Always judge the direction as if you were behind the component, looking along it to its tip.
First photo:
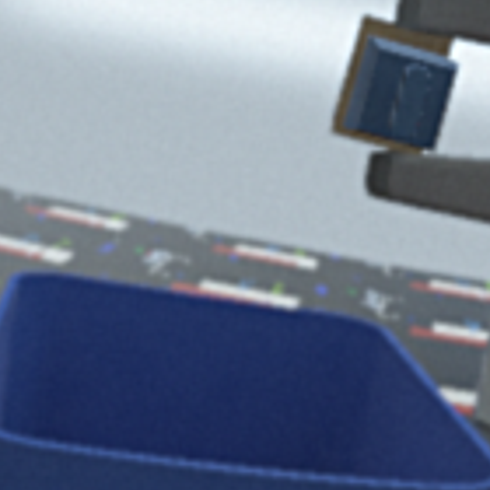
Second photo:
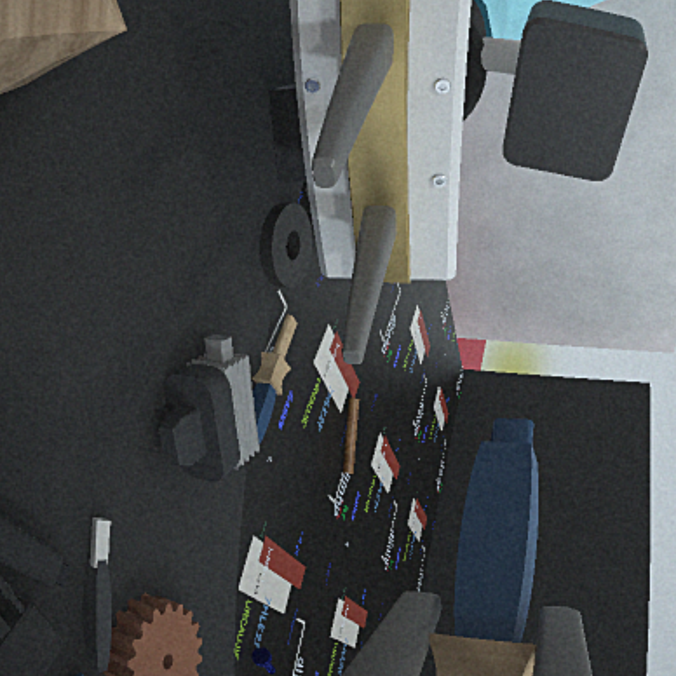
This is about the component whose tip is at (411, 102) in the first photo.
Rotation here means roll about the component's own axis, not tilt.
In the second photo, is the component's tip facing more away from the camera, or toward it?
away

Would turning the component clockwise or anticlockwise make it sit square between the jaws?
clockwise
